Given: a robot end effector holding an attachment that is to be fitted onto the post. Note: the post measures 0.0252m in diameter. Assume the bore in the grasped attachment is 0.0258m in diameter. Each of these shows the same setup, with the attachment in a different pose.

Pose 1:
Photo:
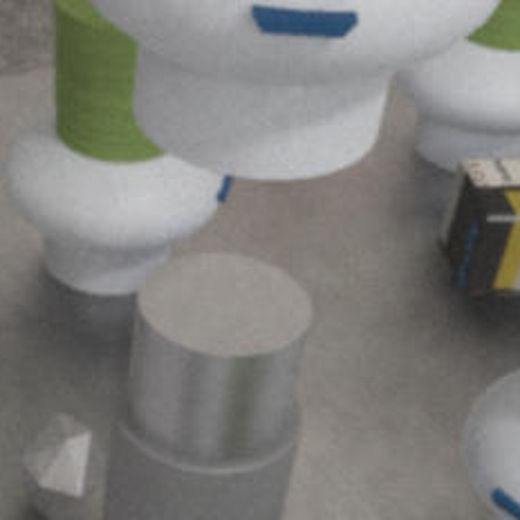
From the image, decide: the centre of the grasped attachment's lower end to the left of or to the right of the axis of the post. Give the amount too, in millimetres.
0.0 mm
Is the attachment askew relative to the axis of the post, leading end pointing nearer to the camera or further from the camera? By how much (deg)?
0 degrees
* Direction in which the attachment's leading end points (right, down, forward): [-0.04, 0.70, 0.72]

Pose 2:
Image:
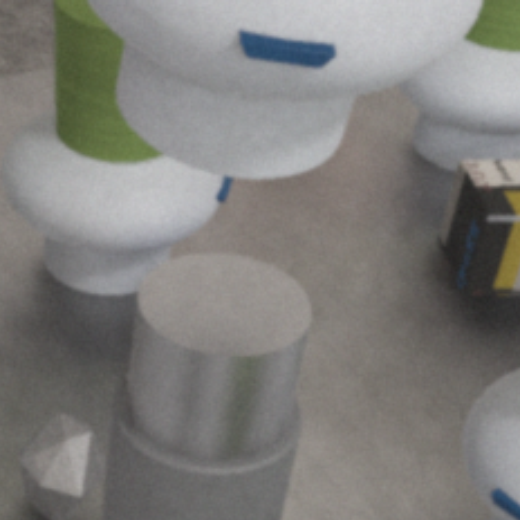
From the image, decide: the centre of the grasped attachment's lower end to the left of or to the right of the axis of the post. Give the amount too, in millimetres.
3.5 mm left
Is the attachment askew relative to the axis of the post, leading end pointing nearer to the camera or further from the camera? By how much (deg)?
4 degrees further
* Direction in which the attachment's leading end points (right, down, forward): [-0.12, 0.63, 0.77]

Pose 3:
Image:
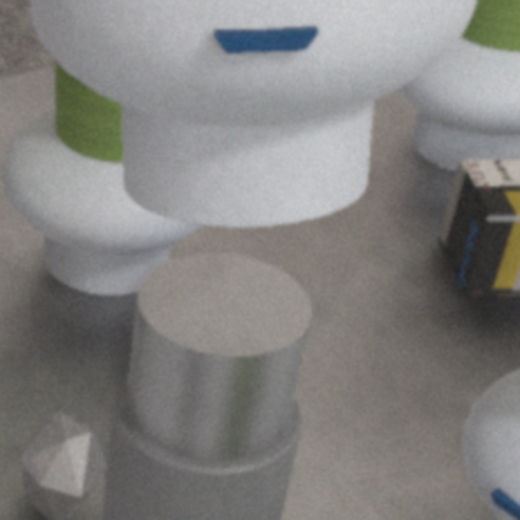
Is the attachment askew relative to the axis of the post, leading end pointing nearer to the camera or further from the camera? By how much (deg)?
10 degrees nearer
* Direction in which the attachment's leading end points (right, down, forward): [0.05, 0.82, 0.57]

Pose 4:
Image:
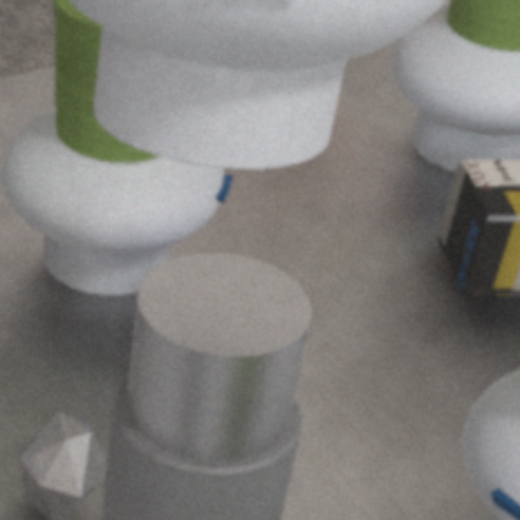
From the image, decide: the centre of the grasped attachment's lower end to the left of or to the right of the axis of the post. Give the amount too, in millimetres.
5.6 mm left
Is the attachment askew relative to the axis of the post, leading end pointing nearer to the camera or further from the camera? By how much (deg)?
9 degrees nearer
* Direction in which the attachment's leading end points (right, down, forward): [-0.09, 0.79, 0.60]

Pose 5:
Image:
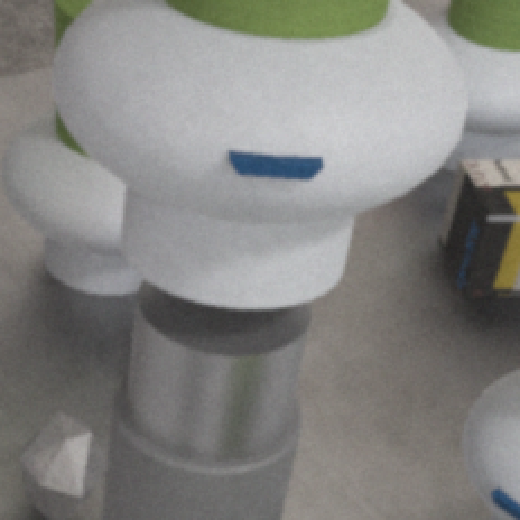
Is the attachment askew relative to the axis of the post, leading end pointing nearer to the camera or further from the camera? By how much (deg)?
6 degrees nearer
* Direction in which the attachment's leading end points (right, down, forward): [-0.06, 0.77, 0.64]

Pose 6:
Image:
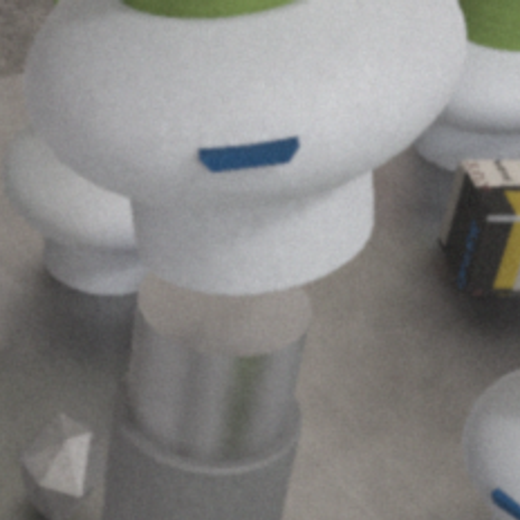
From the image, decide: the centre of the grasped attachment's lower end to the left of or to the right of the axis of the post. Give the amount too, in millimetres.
2.2 mm right
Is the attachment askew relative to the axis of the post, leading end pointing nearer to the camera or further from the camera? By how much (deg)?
0 degrees
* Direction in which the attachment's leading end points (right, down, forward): [0.17, 0.72, 0.67]

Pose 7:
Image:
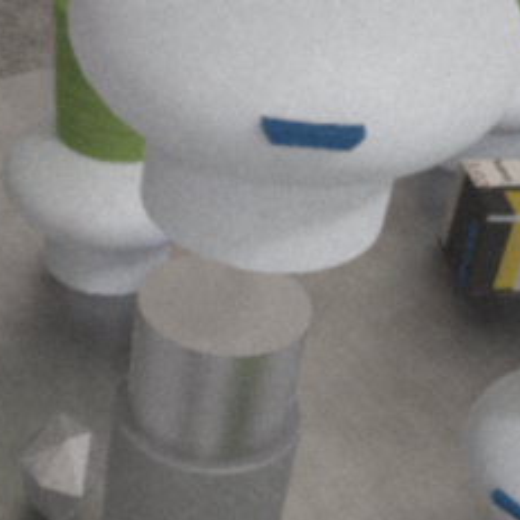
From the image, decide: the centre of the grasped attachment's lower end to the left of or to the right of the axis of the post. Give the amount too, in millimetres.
2.6 mm right
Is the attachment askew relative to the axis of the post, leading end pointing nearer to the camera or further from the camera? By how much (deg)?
0 degrees
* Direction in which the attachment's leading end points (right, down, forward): [-0.06, 0.69, 0.72]
